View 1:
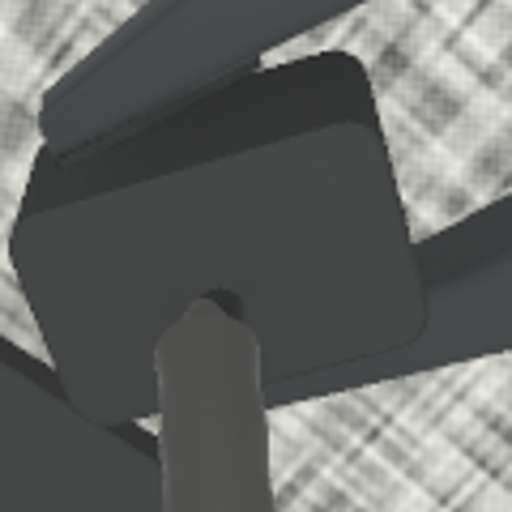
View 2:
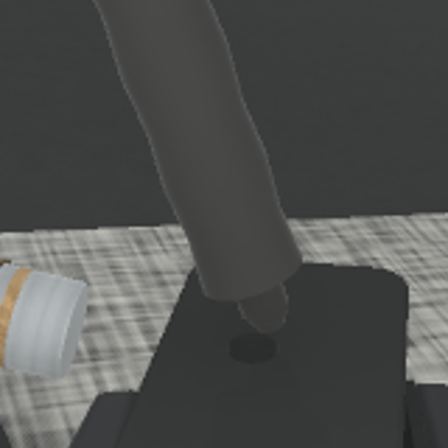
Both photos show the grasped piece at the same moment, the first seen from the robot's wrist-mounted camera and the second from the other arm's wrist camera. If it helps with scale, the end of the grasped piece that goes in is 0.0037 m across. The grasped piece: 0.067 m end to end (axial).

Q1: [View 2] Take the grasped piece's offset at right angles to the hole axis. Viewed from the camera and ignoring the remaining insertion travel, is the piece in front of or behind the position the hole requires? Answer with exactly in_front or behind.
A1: behind

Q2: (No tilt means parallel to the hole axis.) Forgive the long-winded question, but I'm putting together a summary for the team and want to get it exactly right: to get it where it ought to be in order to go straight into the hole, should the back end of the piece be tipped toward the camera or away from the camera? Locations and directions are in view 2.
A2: Toward

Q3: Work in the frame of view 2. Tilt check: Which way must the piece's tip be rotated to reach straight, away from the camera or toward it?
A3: The tip must be rotated 4.7° away from the camera.

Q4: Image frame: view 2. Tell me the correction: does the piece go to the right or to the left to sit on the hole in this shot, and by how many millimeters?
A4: To the left, 1.5 millimeters

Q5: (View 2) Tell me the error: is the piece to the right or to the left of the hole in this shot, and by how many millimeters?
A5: To the right, 1.5 millimeters

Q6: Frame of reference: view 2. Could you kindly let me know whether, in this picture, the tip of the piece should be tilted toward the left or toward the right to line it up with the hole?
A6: The tip should be tilted toward the left.

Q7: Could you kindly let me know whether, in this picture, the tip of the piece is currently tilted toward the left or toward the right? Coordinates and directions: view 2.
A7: The tip is tilted toward the right.

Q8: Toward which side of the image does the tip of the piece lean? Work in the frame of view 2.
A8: Right
